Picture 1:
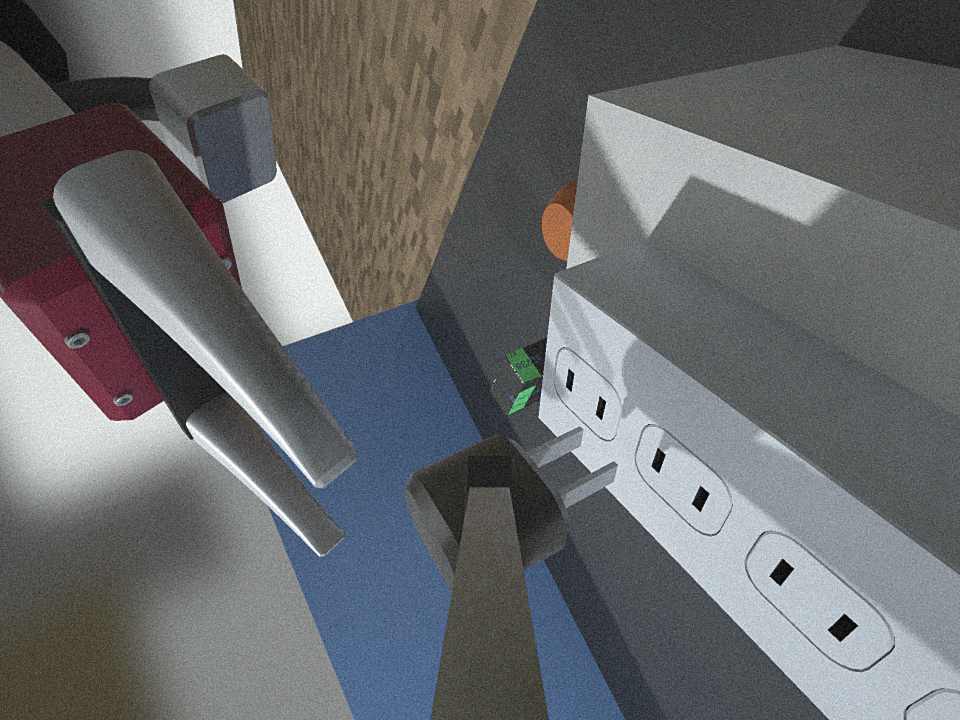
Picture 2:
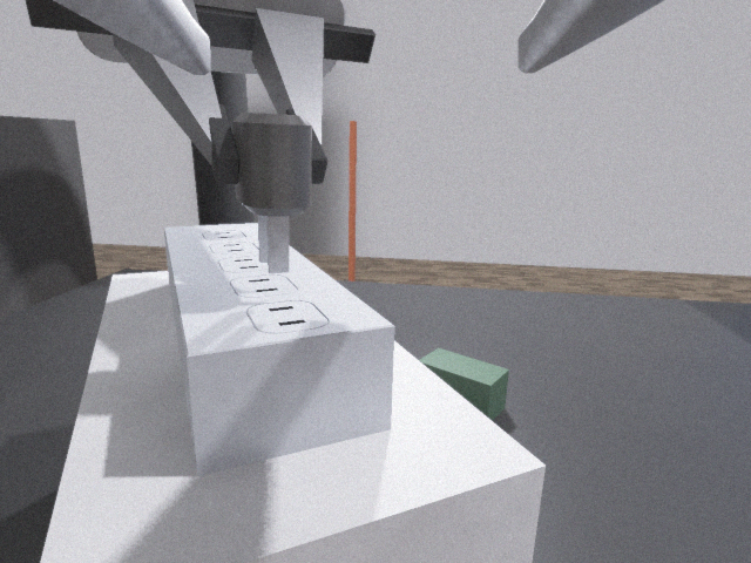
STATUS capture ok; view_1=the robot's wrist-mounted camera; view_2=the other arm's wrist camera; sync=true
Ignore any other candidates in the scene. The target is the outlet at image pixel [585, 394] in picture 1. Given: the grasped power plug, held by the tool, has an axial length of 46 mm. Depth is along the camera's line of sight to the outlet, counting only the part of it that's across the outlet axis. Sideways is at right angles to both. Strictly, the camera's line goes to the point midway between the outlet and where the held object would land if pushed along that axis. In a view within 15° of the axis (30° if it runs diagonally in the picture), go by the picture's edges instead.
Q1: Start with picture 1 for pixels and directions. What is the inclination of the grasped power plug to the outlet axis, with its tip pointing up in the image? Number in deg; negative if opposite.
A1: -1

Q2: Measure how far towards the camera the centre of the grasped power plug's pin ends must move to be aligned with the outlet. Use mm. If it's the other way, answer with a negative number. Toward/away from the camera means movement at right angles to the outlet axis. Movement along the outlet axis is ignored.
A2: -8.4

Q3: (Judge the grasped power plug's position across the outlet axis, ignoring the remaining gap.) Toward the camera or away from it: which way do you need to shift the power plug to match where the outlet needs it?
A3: Away

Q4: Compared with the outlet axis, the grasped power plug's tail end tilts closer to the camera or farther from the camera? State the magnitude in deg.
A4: 2° farther

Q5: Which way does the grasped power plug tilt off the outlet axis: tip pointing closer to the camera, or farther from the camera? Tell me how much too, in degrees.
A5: 2° closer
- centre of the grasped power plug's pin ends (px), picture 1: [597, 452]
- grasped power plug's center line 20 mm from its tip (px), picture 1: [530, 487]
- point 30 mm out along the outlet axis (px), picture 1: [493, 439]
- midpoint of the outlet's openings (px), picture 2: [286, 315]
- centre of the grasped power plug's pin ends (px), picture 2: [273, 267]
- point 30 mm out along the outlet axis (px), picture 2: [283, 213]
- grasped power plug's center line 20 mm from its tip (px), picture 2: [272, 204]
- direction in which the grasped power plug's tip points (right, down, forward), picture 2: [-0.05, 0.95, 0.30]
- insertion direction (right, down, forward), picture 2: [-0.02, 0.96, 0.28]
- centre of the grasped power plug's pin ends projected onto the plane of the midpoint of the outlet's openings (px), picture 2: [274, 298]
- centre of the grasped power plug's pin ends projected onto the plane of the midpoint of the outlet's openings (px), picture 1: [628, 435]

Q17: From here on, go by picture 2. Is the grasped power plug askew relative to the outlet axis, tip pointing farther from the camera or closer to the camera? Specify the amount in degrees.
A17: 2° farther

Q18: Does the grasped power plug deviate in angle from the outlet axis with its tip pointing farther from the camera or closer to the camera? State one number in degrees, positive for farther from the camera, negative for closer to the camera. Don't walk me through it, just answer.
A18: 2
